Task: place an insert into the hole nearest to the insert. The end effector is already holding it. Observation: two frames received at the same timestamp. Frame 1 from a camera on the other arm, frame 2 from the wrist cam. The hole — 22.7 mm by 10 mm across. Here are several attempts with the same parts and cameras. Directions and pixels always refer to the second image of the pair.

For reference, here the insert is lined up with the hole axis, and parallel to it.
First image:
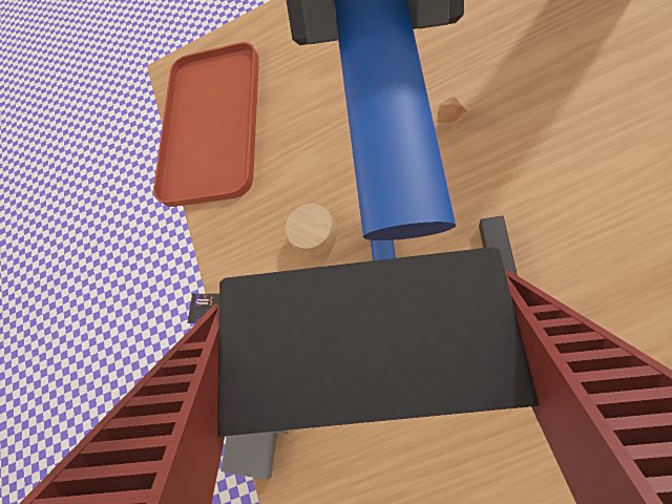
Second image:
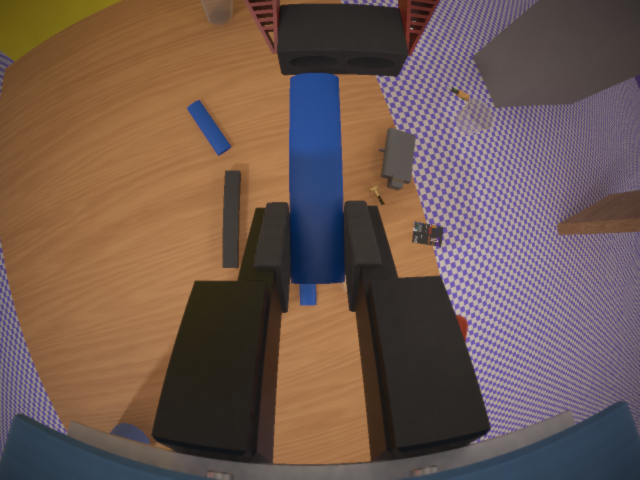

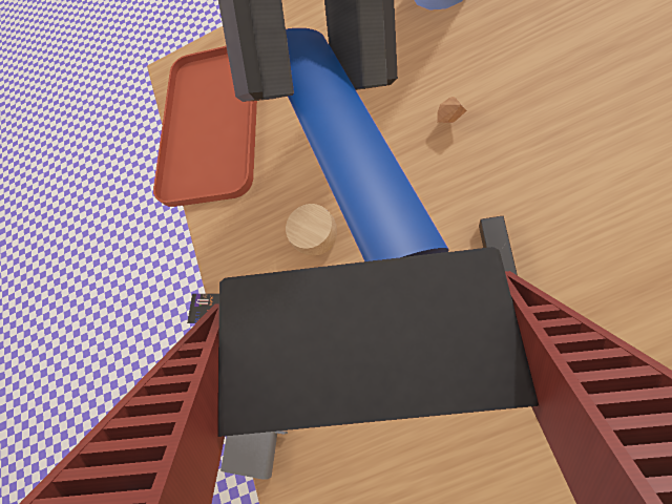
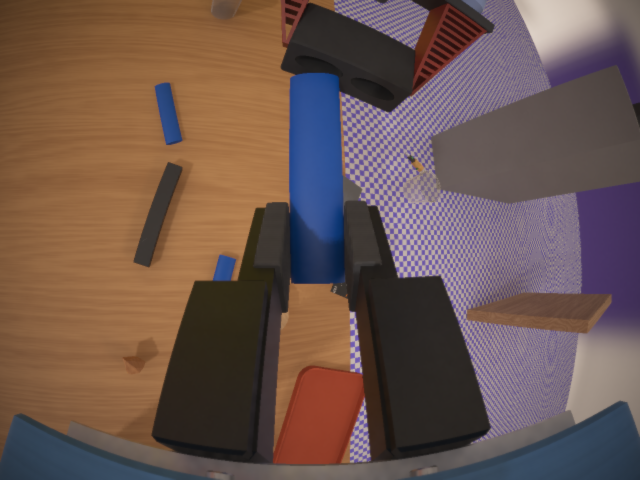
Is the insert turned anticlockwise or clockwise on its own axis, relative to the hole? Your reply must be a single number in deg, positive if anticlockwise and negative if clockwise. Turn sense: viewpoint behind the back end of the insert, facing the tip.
17
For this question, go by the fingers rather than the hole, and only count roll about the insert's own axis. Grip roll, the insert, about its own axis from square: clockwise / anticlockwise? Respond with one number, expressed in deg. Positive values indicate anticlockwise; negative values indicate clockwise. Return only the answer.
0
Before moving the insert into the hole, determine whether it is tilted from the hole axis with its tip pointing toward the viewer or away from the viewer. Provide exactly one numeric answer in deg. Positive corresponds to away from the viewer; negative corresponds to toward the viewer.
-7
